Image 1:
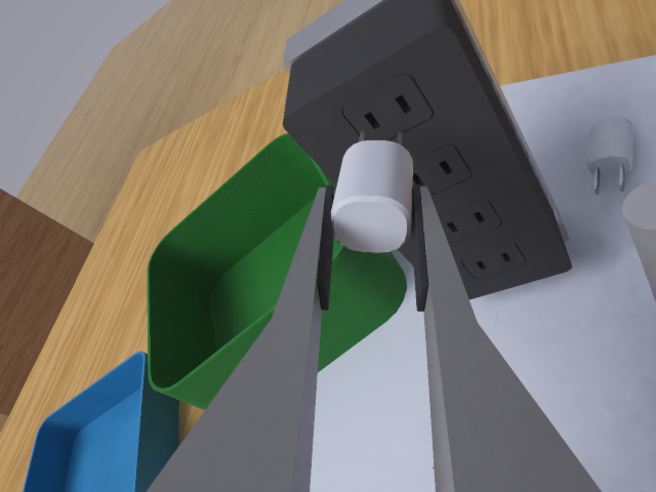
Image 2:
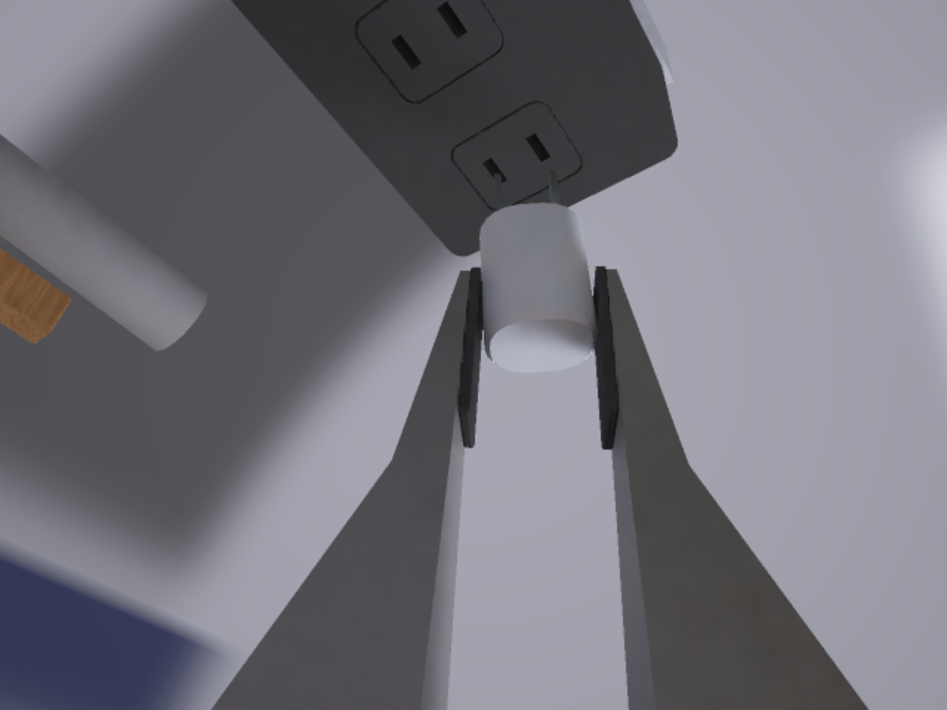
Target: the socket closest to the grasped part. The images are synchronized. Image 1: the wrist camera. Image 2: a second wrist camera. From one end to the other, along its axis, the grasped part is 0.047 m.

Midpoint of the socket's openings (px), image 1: [387, 112]
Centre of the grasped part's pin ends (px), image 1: [381, 139]
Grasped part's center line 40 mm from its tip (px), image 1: [371, 212]
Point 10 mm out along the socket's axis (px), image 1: [388, 130]
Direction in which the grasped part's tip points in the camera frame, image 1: [0.15, -0.68, 0.72]
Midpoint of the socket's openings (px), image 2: [516, 159]
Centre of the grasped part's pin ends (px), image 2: [525, 181]
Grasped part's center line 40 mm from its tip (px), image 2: [538, 318]
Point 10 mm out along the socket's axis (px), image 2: [514, 182]
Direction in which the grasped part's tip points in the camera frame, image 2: [-0.02, -0.83, 0.55]
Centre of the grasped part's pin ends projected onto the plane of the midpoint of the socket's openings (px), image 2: [527, 152]
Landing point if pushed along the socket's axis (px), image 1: [379, 117]
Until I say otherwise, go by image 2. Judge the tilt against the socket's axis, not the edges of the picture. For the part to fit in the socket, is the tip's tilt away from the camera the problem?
No
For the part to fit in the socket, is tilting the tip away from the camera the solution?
Yes
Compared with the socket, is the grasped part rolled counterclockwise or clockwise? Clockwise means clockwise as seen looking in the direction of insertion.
Clockwise
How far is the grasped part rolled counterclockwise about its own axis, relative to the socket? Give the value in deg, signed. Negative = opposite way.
-31
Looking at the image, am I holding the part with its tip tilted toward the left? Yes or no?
Yes
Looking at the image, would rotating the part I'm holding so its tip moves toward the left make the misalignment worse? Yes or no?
Yes
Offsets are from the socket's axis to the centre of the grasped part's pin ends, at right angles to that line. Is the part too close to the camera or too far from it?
Too close
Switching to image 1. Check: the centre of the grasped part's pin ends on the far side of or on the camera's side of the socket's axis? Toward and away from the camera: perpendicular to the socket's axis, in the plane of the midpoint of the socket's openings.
Far side
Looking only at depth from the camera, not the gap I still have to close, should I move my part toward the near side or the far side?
Toward the near side.
